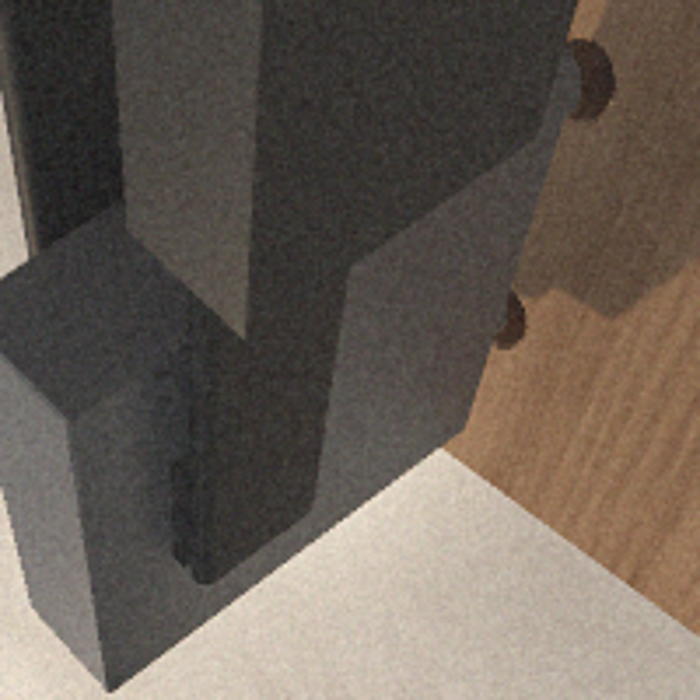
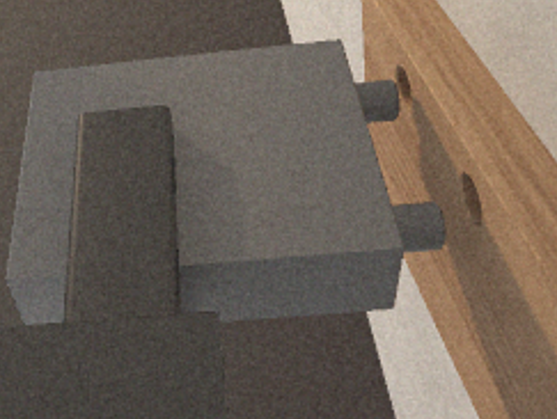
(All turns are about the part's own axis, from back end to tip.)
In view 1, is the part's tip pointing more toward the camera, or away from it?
Away
